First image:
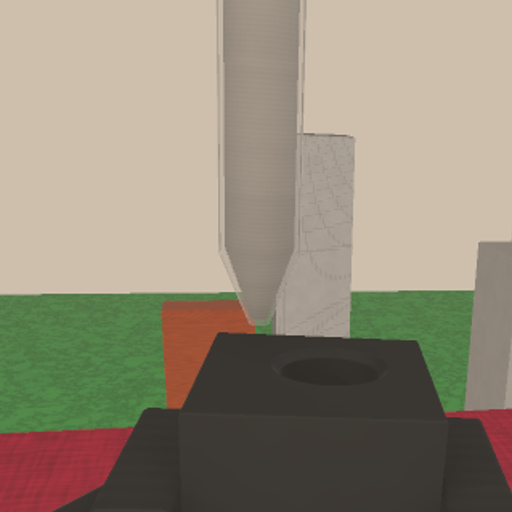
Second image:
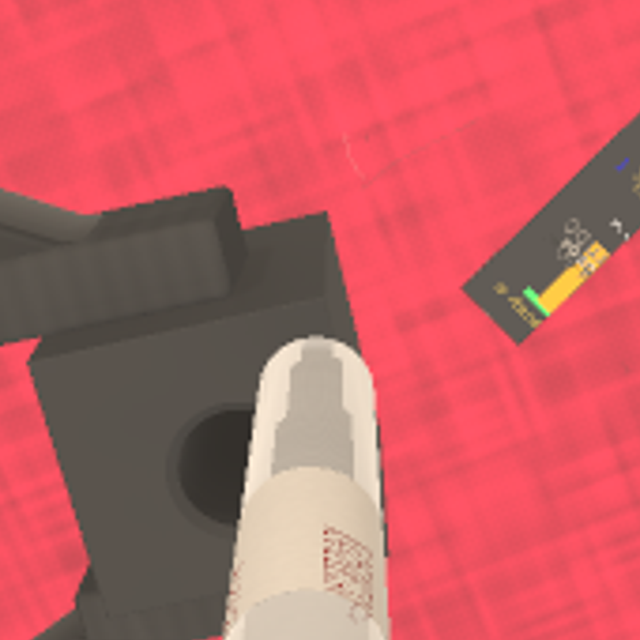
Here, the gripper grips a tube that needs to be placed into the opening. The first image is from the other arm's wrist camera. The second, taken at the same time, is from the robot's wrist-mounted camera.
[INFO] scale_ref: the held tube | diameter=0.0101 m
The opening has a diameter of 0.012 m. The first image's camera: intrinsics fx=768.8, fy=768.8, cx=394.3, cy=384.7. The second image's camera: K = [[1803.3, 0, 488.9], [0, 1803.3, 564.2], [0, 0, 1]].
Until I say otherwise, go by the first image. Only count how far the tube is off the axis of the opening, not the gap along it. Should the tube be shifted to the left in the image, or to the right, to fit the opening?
It should be shifted to the right.
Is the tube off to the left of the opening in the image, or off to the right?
It's off to the left.
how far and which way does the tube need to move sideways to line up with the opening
9 mm right
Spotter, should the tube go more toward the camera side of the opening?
Yes
